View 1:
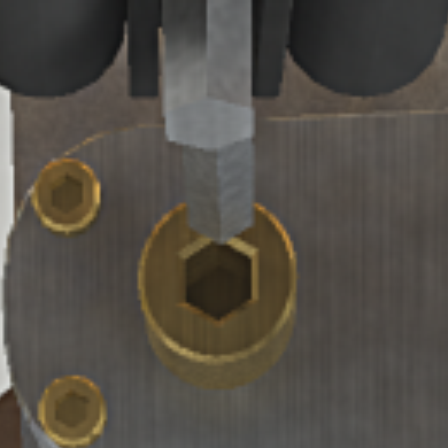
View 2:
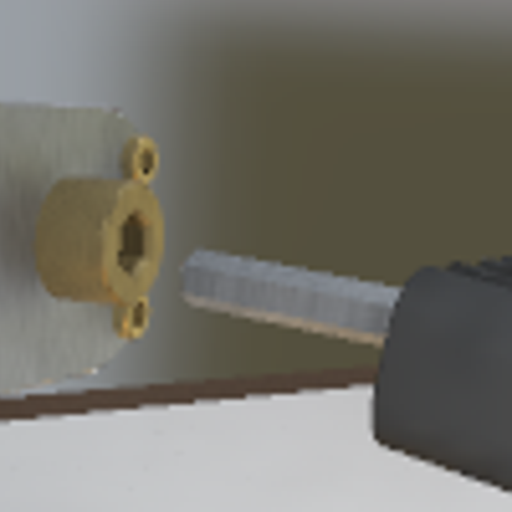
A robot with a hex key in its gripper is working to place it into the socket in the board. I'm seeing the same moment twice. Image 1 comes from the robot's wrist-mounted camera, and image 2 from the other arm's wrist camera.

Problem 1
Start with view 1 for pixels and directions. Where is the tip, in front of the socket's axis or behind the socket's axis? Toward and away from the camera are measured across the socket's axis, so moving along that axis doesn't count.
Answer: behind
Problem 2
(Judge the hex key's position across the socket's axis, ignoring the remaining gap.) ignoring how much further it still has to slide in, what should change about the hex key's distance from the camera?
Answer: make it closer
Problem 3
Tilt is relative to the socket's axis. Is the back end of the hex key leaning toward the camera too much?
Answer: No
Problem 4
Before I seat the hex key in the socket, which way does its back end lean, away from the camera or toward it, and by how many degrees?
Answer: Away from the camera, by 5 degrees.
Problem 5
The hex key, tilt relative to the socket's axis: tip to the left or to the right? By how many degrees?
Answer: 0°
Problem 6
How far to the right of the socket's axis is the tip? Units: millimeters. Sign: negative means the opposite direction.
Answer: 0.6
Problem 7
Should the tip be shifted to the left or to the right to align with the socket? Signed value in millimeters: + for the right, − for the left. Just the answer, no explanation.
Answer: -0.6
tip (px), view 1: (220, 208)
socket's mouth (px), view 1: (217, 276)
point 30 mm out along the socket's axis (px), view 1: (204, 97)
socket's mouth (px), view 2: (135, 243)
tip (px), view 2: (190, 276)
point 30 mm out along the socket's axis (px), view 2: (436, 271)
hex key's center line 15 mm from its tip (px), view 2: (338, 306)
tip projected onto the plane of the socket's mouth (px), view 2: (131, 270)
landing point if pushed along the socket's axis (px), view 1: (222, 241)
